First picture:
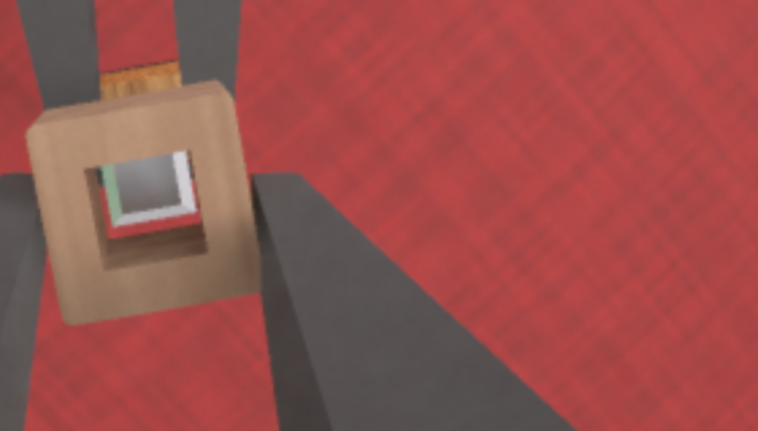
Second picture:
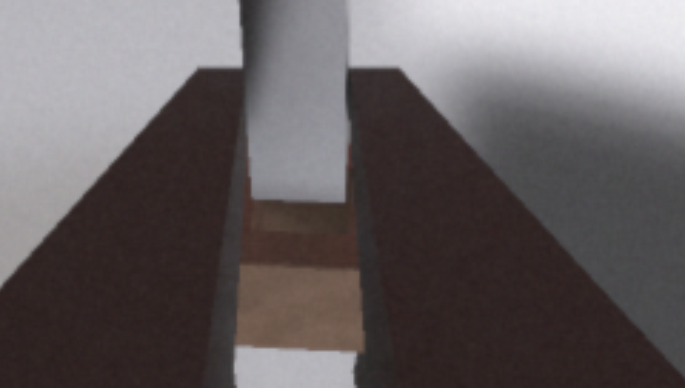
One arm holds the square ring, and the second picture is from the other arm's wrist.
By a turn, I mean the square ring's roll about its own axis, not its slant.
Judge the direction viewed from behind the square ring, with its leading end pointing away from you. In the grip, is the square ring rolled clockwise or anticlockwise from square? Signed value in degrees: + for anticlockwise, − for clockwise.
+10

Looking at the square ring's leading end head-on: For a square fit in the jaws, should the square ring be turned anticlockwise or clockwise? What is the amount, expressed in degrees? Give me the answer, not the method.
anticlockwise, 10°

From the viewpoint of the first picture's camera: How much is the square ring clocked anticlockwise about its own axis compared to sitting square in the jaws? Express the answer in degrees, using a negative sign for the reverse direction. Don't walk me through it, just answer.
+10

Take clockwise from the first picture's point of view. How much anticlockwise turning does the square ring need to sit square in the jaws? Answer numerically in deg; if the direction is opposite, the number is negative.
-10
